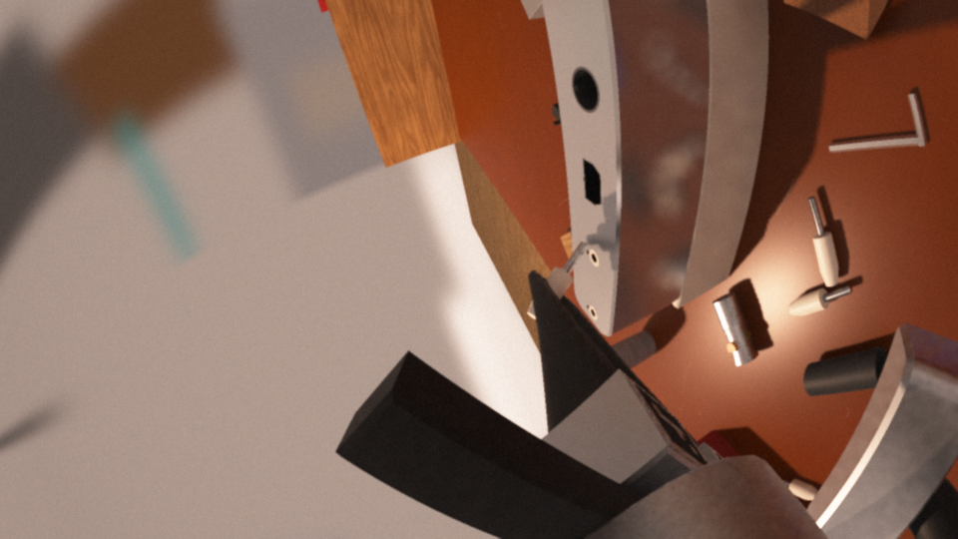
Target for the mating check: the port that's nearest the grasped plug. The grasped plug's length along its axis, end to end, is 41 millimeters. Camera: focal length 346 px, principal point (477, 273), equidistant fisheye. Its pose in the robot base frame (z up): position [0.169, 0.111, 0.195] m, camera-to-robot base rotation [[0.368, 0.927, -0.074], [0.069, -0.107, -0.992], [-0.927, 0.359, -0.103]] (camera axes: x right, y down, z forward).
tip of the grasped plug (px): (584, 243)
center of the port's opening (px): (594, 258)
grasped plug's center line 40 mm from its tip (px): (535, 314)
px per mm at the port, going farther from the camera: 0.9
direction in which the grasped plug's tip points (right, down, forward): [0.60, -0.79, 0.15]
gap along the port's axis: 1 mm
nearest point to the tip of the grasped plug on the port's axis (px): (591, 259)
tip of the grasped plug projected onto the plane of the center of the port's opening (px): (587, 242)

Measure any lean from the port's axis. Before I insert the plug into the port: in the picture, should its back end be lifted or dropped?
Lifted

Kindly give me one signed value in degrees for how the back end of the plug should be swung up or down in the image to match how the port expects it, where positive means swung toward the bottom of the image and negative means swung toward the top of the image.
-31°

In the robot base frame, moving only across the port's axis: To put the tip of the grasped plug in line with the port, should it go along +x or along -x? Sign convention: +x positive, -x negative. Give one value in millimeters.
8

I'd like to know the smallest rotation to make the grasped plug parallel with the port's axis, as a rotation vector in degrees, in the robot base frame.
[1, -31, 0]

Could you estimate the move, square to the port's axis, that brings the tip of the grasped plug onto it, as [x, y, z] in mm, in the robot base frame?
[7.9, 0.1, 0.0]
